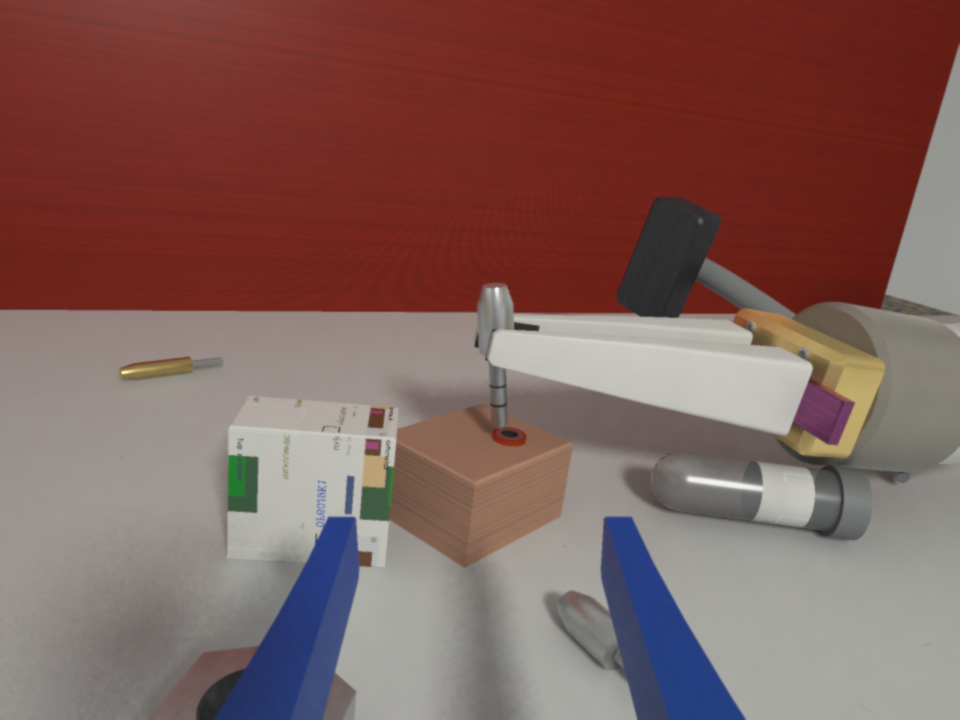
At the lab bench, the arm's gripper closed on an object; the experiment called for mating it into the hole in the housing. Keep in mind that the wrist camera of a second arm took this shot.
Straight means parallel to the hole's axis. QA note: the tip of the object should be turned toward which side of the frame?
Left
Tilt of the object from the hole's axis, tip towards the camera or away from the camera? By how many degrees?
1° away
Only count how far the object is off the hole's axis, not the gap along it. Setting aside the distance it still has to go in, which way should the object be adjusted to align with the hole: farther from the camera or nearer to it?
Farther
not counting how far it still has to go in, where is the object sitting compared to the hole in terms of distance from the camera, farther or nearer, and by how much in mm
nearer, 3 mm
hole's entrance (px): (509, 433)
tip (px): (499, 426)
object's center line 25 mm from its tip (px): (497, 364)
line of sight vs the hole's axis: 67°
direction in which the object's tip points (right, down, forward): [0.04, 0.95, 0.32]
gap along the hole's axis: 4 mm
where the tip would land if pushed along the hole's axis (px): (498, 435)
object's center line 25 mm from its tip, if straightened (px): (507, 364)
